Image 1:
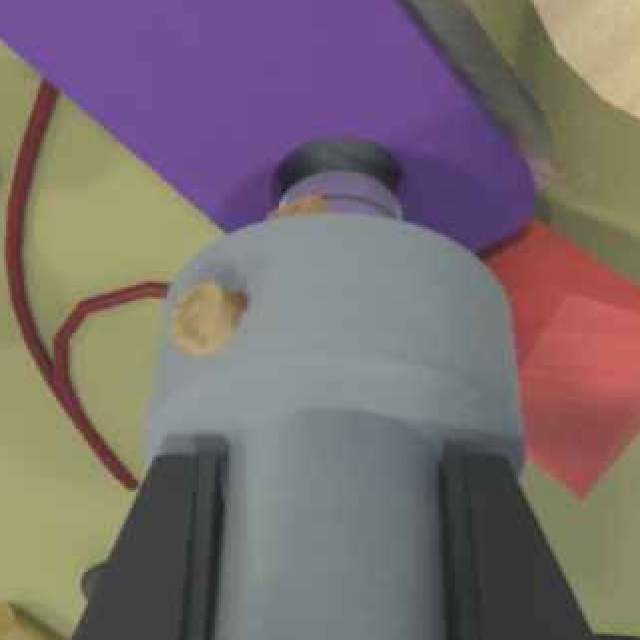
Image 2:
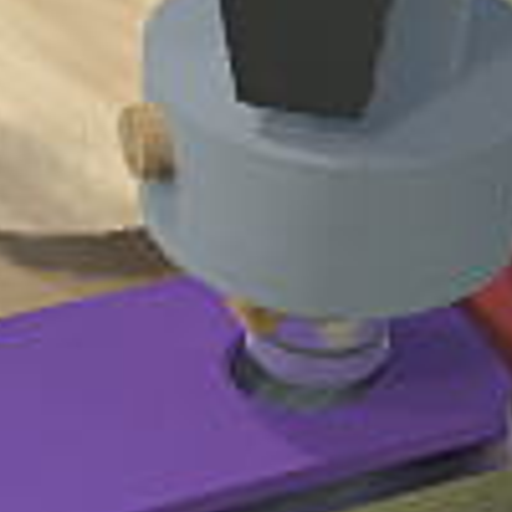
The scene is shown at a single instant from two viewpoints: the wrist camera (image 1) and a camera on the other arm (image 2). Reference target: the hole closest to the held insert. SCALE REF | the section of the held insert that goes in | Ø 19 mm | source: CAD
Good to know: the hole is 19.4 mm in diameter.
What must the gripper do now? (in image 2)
Swing the held insert's rear end 2 degrees to the left and 2 degrees further from the camera, pivoting on its leading end. Shift the held insert 1.7 mm to the left. Then slide it straight in.
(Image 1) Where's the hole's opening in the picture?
(339, 190)
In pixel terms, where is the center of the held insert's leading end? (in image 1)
(339, 214)
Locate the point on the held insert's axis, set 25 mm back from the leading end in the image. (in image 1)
(336, 345)
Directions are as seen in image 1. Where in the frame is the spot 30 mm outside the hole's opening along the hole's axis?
(343, 340)
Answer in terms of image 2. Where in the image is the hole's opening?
(302, 362)
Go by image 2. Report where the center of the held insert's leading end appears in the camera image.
(316, 343)
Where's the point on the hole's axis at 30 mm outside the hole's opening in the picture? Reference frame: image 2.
(312, 166)
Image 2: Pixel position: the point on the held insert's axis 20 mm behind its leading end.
(329, 217)
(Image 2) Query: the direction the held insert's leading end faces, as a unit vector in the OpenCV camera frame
[-0.05, 0.69, 0.72]
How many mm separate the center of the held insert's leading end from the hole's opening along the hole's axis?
3.5 mm
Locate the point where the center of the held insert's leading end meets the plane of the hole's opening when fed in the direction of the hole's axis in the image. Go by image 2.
(315, 364)
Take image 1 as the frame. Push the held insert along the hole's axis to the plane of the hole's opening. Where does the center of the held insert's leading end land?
(339, 198)
